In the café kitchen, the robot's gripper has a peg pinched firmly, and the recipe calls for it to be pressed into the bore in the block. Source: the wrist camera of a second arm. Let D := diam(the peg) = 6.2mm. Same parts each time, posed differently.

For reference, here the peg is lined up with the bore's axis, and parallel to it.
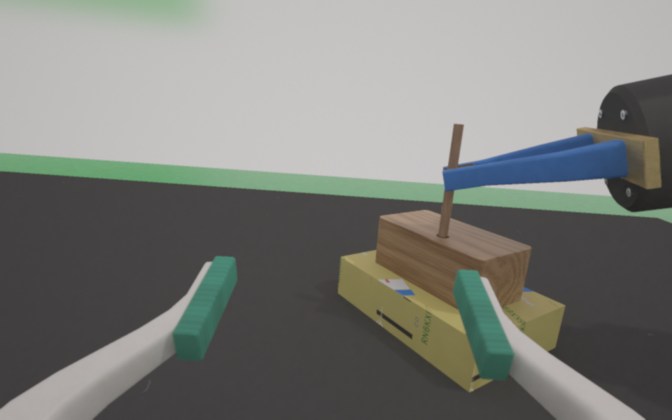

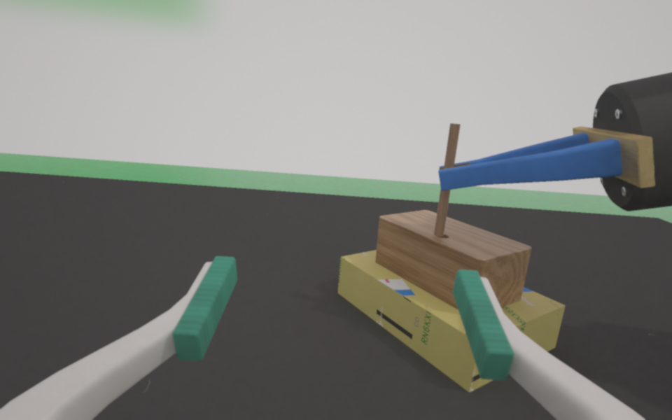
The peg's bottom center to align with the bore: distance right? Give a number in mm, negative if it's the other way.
+3

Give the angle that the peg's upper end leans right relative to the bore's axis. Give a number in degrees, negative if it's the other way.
0

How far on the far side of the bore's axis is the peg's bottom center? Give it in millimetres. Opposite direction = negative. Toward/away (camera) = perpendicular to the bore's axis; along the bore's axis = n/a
0
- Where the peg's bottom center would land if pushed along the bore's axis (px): (438,235)
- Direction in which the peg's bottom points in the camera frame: [-0.07, 0.96, 0.27]

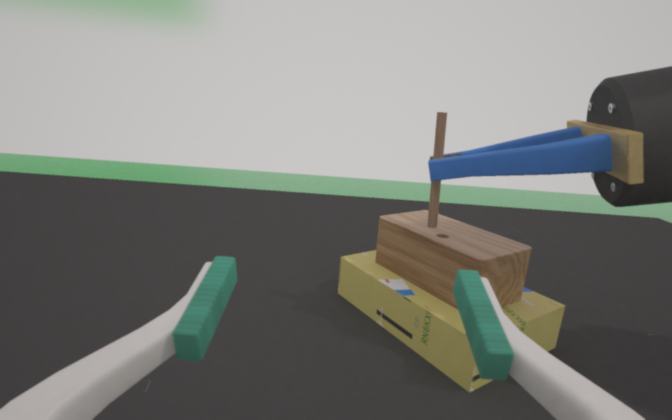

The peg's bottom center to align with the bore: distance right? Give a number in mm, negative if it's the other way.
+7

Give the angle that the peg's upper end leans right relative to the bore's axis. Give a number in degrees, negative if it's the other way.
-3

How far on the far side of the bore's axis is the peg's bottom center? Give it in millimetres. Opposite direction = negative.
-5
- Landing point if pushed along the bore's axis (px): (430,236)
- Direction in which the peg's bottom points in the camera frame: [-0.03, 0.97, 0.22]

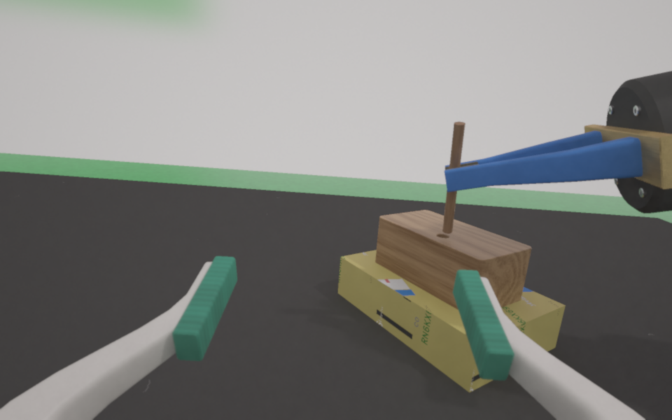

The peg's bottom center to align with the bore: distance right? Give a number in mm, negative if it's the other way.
-2

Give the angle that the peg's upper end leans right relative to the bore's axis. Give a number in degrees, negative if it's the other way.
-2

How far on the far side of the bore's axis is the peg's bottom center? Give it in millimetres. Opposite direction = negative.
-1
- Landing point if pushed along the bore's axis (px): (446,236)
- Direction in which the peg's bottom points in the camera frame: [0.04, 0.87, 0.49]

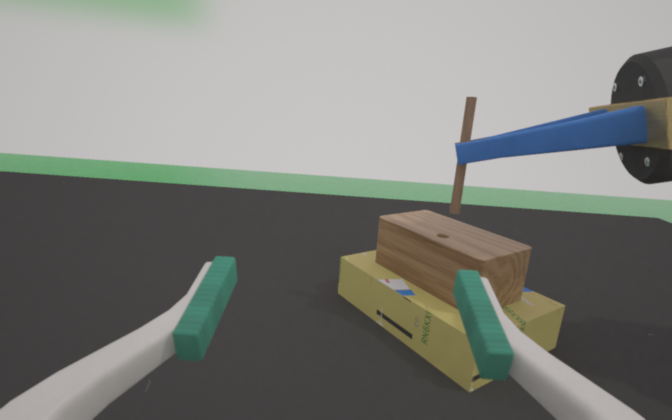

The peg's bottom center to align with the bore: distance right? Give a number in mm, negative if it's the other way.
-5

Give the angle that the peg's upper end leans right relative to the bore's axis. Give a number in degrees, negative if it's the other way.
0

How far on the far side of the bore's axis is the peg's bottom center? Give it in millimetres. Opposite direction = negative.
0
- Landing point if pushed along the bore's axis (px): (450,237)
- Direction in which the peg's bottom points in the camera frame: [-0.08, 0.97, 0.23]

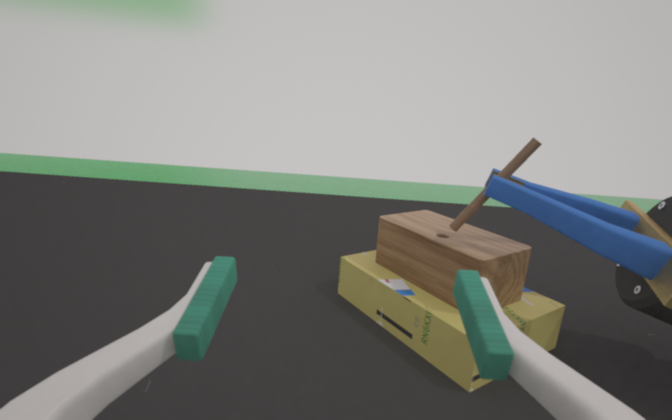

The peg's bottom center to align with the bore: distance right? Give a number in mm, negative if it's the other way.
-6

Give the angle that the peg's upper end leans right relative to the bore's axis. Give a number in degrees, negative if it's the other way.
+32
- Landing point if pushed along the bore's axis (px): (451,237)
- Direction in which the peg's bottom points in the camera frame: [-0.54, 0.71, 0.45]

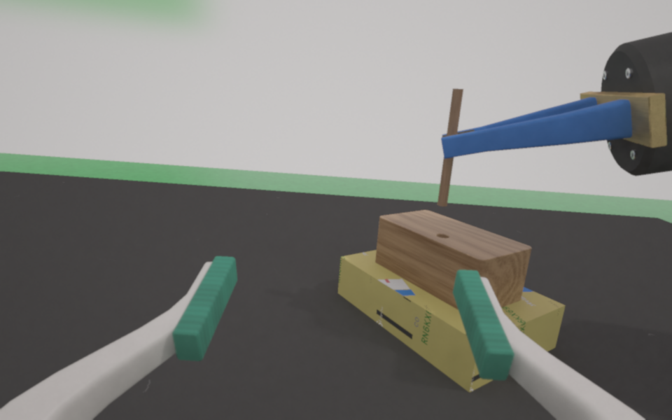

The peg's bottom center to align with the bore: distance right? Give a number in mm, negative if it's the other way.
+3

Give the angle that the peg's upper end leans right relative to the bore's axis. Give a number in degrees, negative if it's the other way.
0
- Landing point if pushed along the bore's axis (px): (437,235)
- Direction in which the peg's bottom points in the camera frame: [-0.05, 0.95, 0.30]

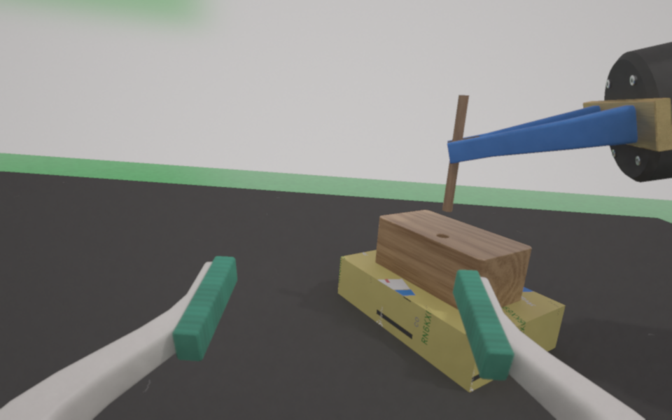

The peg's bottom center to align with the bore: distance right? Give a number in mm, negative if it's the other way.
0

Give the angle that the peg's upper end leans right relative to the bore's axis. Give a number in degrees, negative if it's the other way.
0

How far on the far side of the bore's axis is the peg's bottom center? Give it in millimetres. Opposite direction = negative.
0
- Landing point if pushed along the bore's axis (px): (443,235)
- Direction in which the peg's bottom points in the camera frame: [-0.07, 0.96, 0.27]
